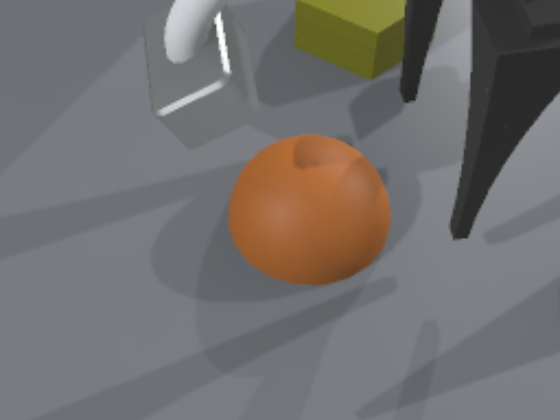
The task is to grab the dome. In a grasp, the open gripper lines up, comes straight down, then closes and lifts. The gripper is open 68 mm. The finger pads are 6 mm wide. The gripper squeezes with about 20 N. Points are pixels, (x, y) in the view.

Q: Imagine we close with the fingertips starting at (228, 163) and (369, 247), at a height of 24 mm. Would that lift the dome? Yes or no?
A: No
